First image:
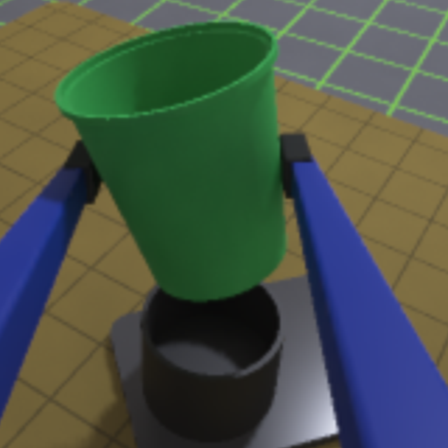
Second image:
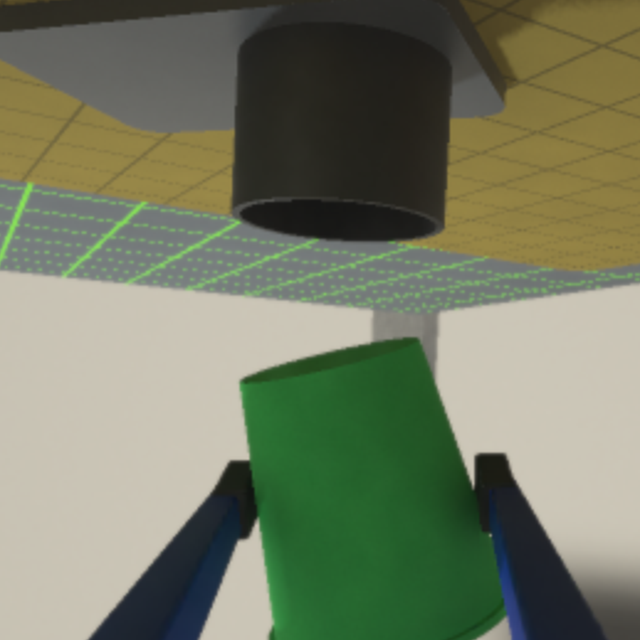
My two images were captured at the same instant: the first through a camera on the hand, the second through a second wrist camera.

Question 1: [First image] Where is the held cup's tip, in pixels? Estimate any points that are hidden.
(219, 253)
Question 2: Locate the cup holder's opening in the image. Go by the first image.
(213, 317)
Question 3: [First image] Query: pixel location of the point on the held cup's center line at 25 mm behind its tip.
(196, 173)
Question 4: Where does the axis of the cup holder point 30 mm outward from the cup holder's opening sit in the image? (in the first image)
(218, 242)
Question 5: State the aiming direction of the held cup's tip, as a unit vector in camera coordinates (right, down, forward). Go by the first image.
[0.22, 0.87, 0.44]
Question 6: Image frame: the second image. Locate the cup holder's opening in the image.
(338, 222)
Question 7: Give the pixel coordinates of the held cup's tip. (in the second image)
(329, 359)
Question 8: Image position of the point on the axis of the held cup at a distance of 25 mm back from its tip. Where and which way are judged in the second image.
(359, 479)
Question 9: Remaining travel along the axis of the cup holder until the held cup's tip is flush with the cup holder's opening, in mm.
26.8 mm
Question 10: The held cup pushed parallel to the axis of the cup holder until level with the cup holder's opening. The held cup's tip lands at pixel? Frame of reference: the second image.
(336, 221)
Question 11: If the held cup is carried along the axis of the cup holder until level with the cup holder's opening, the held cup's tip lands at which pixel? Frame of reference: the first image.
(214, 320)
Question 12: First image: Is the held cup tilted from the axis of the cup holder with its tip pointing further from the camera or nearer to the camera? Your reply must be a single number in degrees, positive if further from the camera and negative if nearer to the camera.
-9
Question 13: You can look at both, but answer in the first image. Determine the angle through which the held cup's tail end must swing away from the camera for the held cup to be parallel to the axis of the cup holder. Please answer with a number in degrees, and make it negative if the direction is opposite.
-9
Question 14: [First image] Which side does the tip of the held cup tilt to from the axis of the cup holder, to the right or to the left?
Right
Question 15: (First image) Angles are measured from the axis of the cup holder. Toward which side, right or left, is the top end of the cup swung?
left
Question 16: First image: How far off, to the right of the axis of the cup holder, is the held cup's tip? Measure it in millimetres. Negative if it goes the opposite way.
0.5
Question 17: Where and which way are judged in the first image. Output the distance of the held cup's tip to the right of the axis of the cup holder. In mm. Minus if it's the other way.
0.5
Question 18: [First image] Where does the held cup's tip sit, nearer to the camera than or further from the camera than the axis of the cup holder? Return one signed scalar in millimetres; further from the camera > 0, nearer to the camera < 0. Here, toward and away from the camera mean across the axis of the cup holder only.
-1.0
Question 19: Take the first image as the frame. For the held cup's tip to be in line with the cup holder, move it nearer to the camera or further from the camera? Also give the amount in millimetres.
1.0 mm further
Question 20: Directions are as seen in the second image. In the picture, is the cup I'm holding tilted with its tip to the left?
Yes
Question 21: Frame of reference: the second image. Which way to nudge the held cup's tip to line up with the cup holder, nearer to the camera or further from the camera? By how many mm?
0.9 mm further
